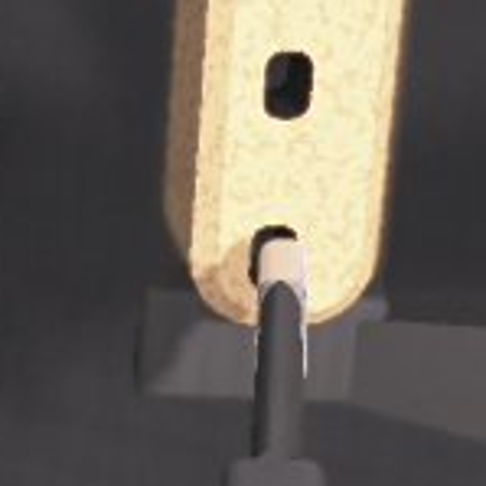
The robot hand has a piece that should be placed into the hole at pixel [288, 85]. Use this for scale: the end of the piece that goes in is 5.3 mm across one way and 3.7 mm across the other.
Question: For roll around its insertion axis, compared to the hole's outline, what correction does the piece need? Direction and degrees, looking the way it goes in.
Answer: Clockwise 7°

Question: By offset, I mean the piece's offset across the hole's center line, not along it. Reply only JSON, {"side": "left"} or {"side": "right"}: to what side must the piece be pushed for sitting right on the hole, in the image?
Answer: {"side": "right"}

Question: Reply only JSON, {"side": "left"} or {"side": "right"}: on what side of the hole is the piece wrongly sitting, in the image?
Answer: {"side": "left"}

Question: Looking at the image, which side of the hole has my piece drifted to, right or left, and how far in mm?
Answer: Left, 2 mm

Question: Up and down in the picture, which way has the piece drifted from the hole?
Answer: Down

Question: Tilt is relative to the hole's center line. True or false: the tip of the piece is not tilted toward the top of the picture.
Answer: False

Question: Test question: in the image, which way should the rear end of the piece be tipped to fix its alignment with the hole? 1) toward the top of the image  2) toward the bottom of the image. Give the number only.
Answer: 1

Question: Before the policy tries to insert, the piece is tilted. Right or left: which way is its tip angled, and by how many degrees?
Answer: Right, 13 degrees

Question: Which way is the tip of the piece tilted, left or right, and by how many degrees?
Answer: Right, 13 degrees

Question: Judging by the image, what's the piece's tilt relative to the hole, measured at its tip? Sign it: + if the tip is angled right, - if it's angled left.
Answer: 13°
